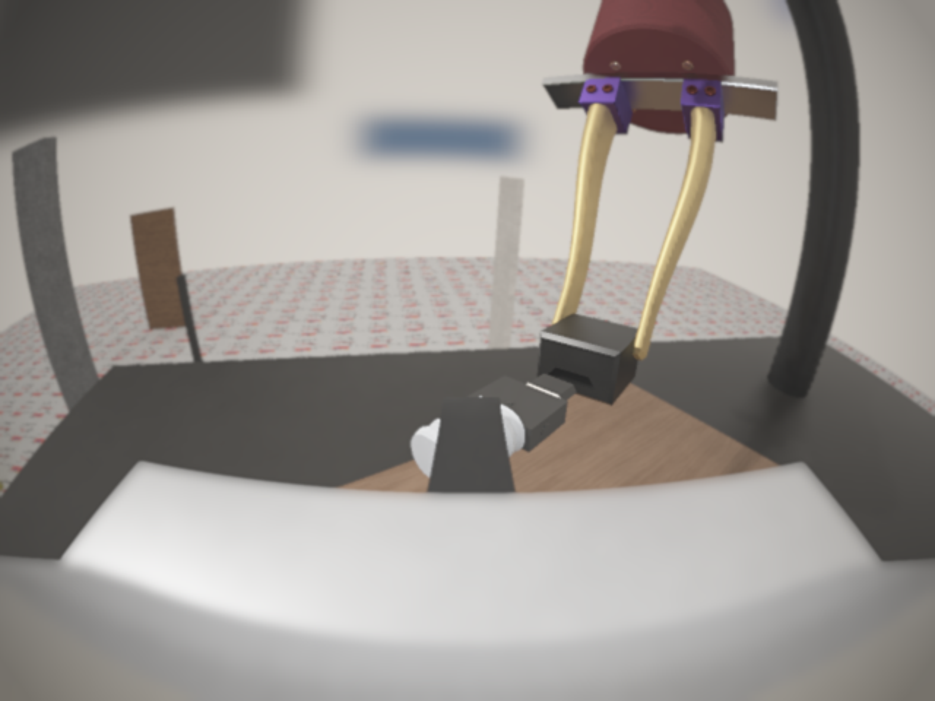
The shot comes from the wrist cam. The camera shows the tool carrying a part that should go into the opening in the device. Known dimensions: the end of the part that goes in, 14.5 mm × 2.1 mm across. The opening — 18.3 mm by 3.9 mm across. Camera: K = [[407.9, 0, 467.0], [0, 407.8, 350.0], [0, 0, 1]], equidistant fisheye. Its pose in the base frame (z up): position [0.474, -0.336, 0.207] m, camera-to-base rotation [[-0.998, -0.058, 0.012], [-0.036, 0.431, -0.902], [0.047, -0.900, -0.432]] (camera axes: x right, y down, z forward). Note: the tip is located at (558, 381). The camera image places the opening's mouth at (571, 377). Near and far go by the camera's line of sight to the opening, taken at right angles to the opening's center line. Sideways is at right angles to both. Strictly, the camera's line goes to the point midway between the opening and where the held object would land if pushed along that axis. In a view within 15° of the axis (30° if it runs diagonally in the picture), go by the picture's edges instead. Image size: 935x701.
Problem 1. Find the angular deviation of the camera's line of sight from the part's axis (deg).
40°

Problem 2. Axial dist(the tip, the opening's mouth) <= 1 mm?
no

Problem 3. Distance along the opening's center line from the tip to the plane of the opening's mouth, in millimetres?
6 mm

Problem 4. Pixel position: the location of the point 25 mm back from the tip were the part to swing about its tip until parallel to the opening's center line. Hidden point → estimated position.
(516, 415)

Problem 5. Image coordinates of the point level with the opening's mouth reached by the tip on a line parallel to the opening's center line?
(566, 374)

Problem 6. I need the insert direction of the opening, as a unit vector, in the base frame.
[-0.60, -0.80, -0.01]

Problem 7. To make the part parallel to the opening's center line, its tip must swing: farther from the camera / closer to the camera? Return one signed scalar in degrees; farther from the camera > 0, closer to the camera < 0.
4

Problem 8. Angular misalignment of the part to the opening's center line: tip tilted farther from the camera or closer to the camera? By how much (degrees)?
closer, 4°

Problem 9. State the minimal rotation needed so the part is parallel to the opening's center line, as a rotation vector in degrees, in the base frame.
[1, -1, 4]

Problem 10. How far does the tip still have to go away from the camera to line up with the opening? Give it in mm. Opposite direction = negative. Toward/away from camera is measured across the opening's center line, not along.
-1
